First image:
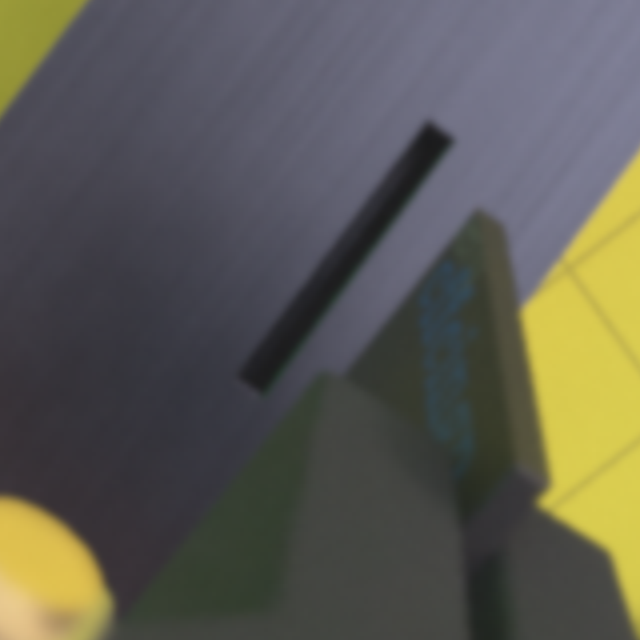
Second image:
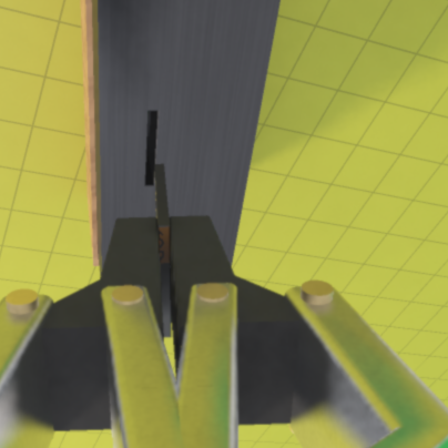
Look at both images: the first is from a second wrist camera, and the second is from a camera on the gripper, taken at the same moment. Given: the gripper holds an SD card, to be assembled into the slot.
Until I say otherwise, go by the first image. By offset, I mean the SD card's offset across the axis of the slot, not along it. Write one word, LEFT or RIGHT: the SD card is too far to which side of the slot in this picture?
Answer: LEFT
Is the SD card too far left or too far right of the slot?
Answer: left
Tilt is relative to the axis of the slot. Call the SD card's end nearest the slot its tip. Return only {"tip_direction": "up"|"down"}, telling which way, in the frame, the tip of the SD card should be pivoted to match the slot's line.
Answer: {"tip_direction": "down"}
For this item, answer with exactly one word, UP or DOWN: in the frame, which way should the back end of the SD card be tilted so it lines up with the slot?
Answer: UP
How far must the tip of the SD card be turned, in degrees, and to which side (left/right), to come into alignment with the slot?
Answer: 6 degrees, left
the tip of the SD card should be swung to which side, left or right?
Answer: left
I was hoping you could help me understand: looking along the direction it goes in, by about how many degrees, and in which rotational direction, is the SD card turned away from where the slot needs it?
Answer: 2° counterclockwise
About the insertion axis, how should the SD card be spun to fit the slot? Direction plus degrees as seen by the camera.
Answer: CW 2°
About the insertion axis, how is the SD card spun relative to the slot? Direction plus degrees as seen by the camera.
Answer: CCW 2°
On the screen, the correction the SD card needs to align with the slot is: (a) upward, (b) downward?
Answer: (a) upward
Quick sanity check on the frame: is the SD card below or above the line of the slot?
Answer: Below
